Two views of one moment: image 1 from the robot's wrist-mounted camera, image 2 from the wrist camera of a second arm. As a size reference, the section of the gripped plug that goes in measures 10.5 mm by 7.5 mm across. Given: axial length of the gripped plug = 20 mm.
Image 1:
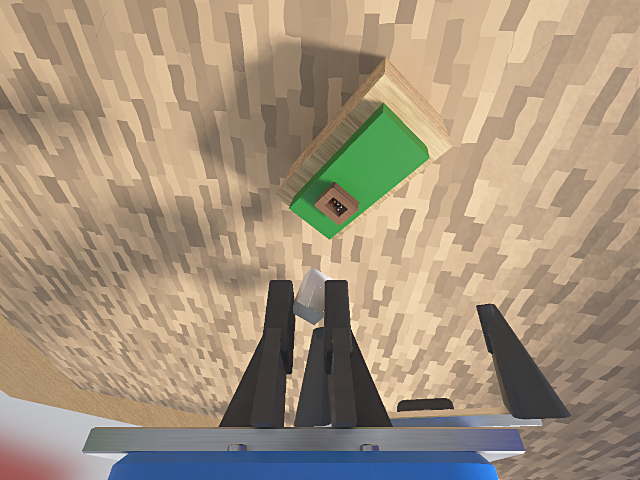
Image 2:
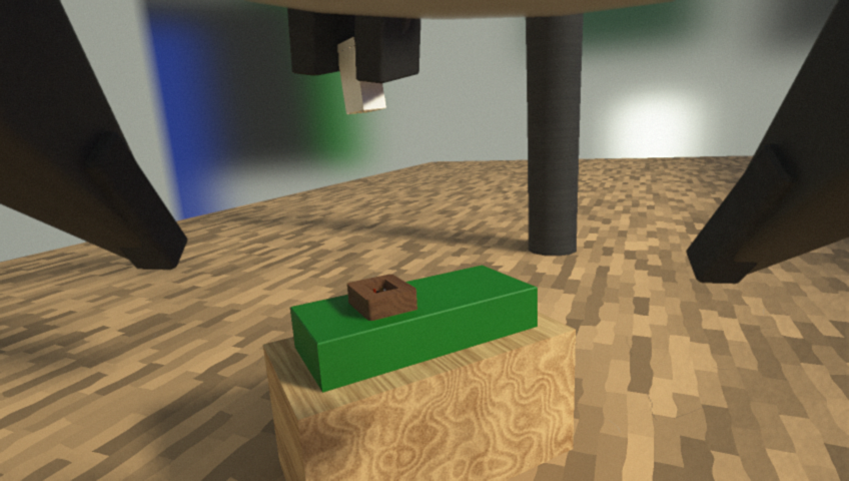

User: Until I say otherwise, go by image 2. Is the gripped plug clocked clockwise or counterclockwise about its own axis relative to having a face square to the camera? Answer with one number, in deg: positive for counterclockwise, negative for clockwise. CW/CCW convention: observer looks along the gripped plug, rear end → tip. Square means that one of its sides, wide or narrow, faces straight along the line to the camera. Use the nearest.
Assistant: 31
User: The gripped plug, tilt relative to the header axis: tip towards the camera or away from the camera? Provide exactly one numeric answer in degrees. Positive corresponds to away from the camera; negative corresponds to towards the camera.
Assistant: -1
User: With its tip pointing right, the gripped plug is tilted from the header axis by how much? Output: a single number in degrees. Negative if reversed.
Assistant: 4
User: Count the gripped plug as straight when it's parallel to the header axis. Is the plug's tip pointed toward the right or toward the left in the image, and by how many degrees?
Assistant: Toward the right, 4°
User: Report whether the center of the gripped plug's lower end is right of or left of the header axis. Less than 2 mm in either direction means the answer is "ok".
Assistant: ok
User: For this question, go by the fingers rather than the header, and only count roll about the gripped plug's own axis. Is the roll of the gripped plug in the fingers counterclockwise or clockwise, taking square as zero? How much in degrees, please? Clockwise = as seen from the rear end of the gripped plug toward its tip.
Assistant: 30° clockwise
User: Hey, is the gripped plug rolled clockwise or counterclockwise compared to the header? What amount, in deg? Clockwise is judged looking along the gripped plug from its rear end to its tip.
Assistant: 9° counterclockwise
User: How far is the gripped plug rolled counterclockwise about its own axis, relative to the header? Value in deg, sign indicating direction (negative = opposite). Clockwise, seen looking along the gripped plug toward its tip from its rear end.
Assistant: 9
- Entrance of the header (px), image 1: [336, 207]
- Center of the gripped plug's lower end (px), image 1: [318, 277]
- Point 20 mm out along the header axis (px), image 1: [330, 228]
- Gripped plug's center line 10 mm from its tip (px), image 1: [312, 294]
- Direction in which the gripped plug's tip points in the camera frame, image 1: [0.24, -0.63, 0.74]
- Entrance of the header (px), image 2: [380, 285]
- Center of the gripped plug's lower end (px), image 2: [366, 111]
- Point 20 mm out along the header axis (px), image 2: [375, 225]
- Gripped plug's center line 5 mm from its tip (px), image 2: [363, 94]
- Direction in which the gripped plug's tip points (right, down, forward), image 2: [0.12, 0.97, 0.22]
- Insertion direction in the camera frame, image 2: [0.05, 0.97, 0.23]
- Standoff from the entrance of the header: 54.6 mm
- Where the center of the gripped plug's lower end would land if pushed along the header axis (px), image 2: [379, 286]
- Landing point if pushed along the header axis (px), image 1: [335, 207]
